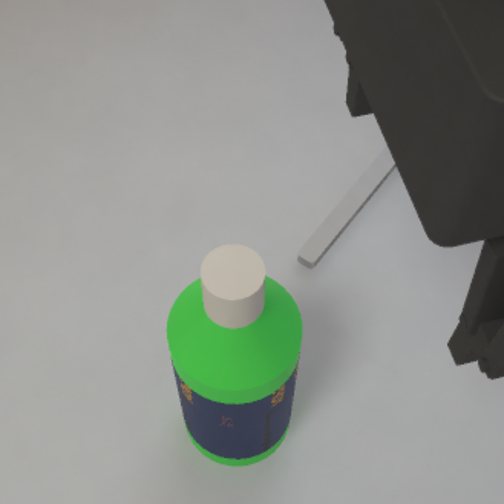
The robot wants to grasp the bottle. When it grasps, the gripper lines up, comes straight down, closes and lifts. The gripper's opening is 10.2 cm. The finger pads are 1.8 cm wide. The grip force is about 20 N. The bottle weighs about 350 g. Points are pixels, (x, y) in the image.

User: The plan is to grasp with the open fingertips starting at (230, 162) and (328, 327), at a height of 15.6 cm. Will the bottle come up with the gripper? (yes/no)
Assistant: no
